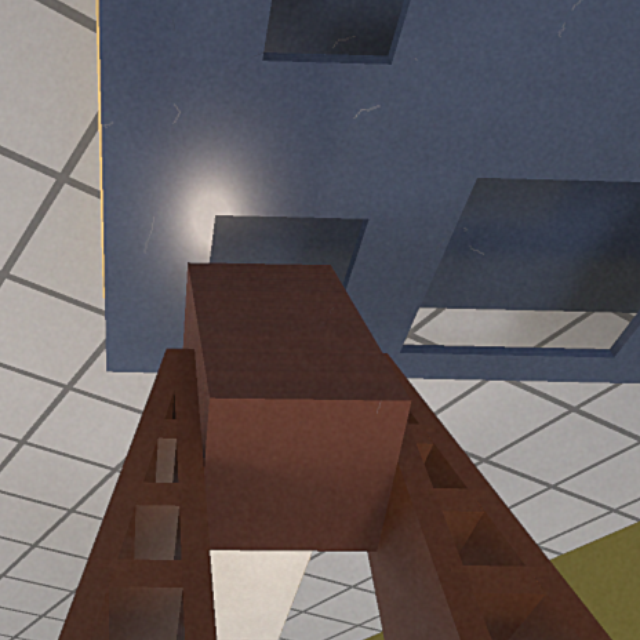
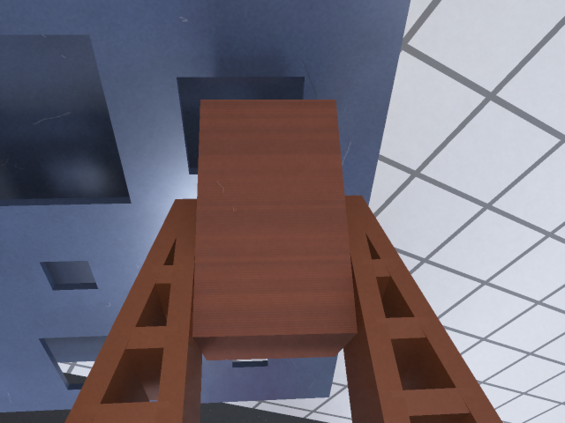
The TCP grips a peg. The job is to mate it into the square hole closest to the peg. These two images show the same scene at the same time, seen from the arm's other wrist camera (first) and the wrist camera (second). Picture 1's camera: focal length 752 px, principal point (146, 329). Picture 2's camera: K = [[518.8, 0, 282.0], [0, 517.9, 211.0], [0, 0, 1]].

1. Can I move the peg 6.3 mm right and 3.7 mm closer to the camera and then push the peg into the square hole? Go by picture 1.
No. Tilt the peg's tail end 5° left and 20° farther from the camera, pivoting on its tip. Then make that move, and slide it straight in.
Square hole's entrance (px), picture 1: (279, 272)
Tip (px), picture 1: (252, 327)
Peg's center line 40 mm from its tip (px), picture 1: (293, 462)
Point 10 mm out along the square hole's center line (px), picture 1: (285, 311)
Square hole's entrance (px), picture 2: (242, 129)
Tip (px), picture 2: (267, 135)
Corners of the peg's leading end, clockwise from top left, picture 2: (200, 99), (335, 99), (320, 164), (211, 165)
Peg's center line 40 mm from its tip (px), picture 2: (272, 326)
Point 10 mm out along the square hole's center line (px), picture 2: (243, 156)
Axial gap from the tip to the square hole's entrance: 9.5 mm
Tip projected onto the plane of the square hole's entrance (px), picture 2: (265, 110)
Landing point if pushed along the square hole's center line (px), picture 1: (248, 290)

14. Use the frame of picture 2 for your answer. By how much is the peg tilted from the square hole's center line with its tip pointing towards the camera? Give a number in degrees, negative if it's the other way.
21

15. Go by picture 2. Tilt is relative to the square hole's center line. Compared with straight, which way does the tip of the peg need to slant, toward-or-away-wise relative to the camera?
Away from the camera
